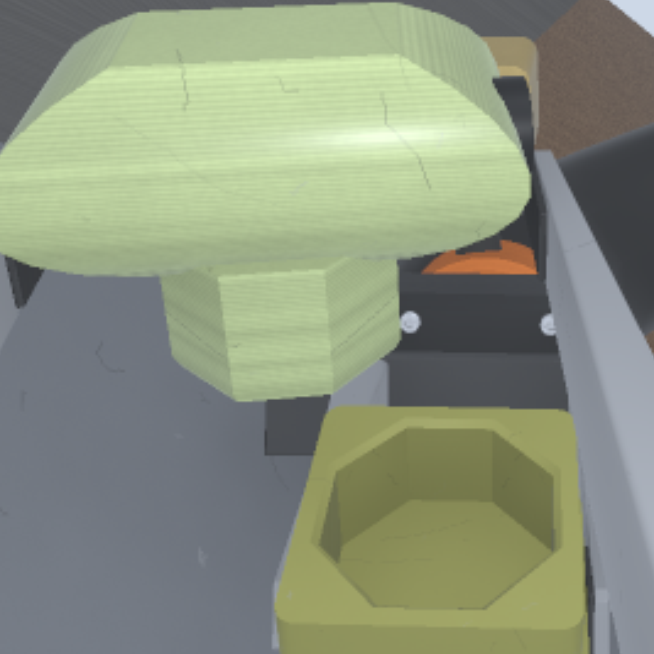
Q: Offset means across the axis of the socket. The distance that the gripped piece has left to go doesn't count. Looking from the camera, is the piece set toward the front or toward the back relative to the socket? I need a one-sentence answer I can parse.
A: It is set toward the back.

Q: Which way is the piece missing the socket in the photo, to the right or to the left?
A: It's missing it to the left.

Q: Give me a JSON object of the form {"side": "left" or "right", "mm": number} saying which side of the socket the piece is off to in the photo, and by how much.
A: {"side": "left", "mm": 18.1}
